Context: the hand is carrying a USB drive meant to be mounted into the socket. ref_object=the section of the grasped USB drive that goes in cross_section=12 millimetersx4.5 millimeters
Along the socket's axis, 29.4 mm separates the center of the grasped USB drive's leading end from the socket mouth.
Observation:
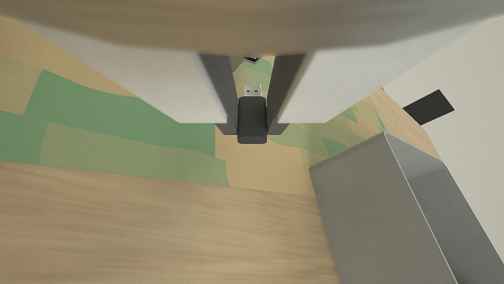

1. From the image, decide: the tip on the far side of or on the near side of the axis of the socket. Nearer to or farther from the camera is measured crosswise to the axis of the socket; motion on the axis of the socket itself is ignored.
Near side
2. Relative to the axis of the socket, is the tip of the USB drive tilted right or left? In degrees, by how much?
Right, 11°
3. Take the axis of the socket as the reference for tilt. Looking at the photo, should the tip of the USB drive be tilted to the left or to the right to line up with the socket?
To the left.
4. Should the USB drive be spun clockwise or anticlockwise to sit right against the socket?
clockwise
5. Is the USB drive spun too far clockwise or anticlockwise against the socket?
anticlockwise
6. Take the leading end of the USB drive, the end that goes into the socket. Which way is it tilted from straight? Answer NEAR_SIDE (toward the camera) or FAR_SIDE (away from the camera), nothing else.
FAR_SIDE
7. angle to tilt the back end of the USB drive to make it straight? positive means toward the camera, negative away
-13°
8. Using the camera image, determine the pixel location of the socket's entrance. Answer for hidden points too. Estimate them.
[250, 57]
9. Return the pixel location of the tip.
[252, 87]
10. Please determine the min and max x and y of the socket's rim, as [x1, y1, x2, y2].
[242, 52, 258, 62]
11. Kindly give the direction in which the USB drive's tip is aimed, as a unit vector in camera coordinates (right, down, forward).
[0.00, -0.83, 0.55]
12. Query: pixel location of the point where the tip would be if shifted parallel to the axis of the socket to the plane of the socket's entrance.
[242, 55]
